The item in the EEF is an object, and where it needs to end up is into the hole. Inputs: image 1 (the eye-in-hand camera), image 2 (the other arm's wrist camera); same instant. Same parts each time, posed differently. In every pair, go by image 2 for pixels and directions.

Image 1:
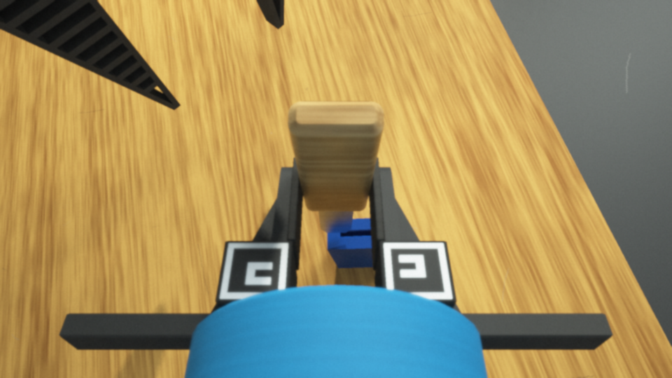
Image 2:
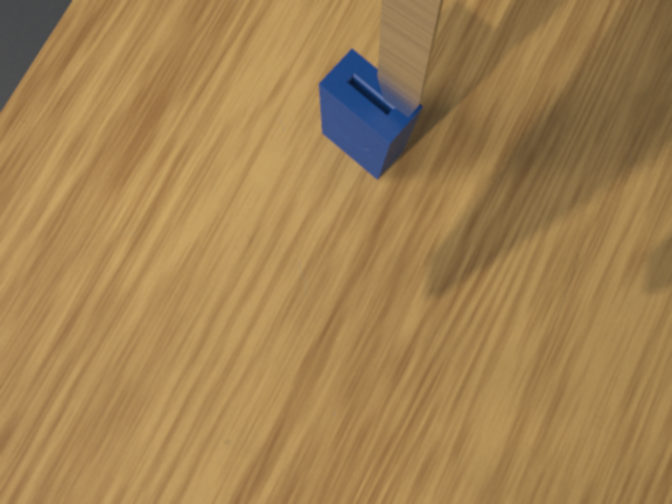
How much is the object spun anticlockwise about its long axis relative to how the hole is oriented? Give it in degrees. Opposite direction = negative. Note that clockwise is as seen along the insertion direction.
0.0

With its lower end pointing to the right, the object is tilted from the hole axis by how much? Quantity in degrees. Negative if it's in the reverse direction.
5.4

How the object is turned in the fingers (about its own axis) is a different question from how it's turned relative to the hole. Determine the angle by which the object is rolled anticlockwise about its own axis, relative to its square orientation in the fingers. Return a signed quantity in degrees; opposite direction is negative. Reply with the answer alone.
0.0

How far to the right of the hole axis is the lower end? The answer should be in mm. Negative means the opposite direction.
7.6

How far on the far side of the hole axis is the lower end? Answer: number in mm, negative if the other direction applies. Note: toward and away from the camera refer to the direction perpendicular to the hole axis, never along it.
-3.7
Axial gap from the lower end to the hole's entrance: 3.6 mm

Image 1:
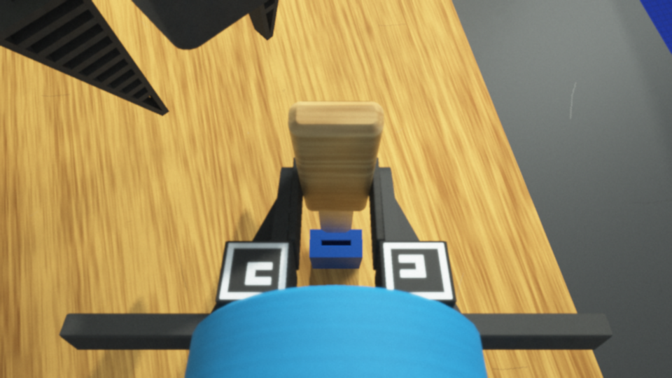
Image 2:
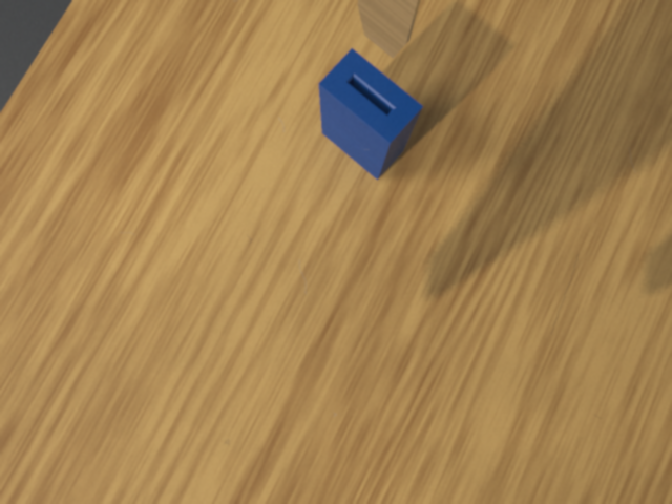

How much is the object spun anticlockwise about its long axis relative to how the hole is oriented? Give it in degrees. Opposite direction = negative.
0.0

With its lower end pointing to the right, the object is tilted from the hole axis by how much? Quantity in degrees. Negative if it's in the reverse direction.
0.0

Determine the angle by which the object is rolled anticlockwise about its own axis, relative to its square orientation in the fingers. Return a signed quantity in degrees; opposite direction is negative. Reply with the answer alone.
0.0

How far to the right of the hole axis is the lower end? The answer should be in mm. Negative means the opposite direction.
0.0

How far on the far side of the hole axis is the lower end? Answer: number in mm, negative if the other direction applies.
0.0
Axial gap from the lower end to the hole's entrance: 23.0 mm

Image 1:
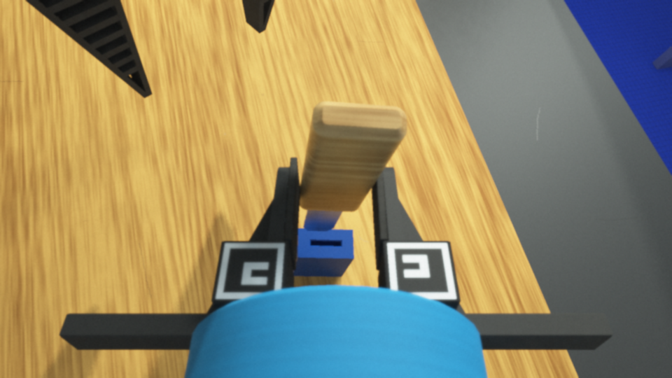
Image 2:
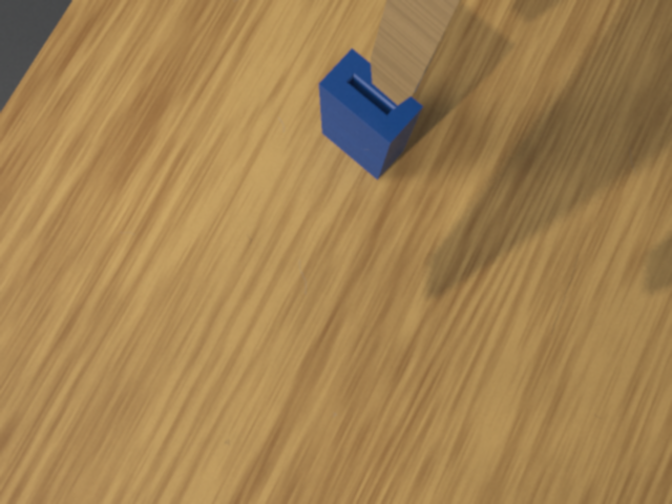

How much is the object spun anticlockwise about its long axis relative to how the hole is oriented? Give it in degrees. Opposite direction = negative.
-0.8

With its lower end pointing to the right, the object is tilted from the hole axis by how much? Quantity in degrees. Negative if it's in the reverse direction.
-4.5

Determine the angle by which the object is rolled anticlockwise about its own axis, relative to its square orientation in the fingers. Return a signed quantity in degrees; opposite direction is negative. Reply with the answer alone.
-0.5

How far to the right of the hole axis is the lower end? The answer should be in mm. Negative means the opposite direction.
3.7

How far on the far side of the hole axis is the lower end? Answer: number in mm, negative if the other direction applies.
-4.6
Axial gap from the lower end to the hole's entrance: 11.1 mm

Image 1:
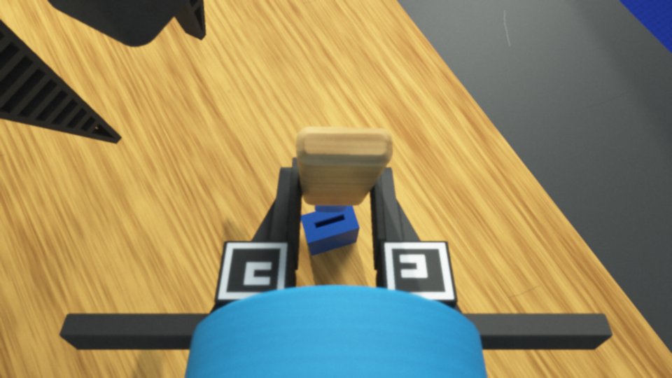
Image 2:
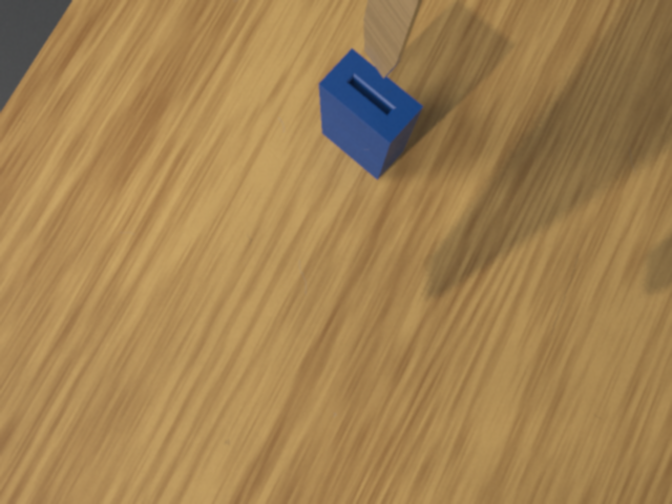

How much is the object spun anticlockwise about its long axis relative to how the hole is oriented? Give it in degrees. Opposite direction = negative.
-17.0

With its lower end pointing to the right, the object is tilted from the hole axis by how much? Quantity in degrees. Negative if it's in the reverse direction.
-4.2

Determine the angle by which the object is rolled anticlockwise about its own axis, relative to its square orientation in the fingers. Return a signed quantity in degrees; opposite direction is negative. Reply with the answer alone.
-0.2

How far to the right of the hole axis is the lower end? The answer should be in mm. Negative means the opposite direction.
-0.3

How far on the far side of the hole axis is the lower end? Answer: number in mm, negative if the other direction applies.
-0.4
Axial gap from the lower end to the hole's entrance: 16.1 mm

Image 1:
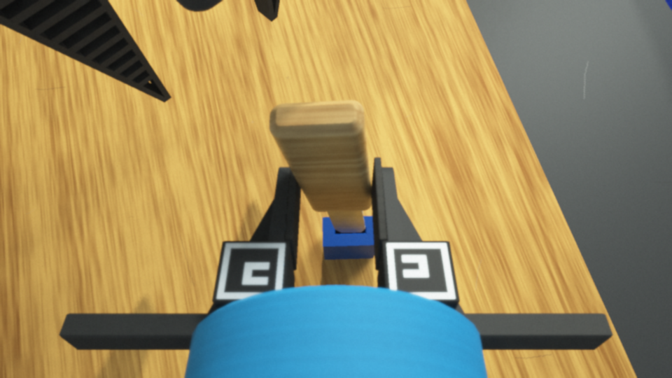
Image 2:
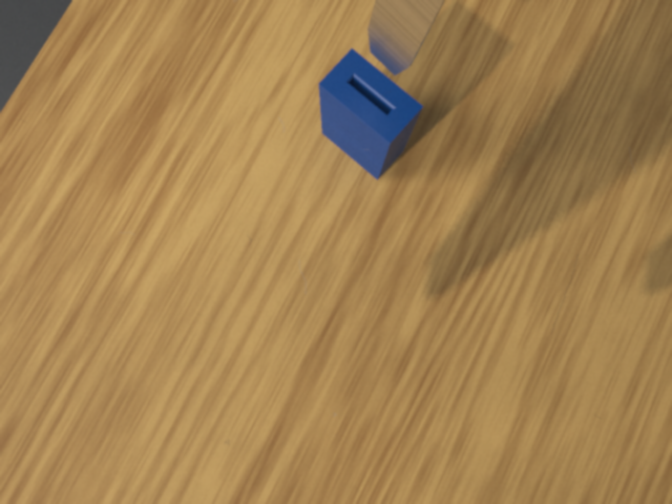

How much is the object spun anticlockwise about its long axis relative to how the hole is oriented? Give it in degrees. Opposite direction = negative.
-1.7

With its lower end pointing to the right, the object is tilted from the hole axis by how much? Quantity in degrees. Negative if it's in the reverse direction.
-5.0

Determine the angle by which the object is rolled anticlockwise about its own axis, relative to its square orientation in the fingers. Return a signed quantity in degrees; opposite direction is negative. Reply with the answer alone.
0.0

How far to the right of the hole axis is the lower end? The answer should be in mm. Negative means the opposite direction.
1.6

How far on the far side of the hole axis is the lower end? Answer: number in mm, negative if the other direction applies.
2.8
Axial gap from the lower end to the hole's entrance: 11.6 mm
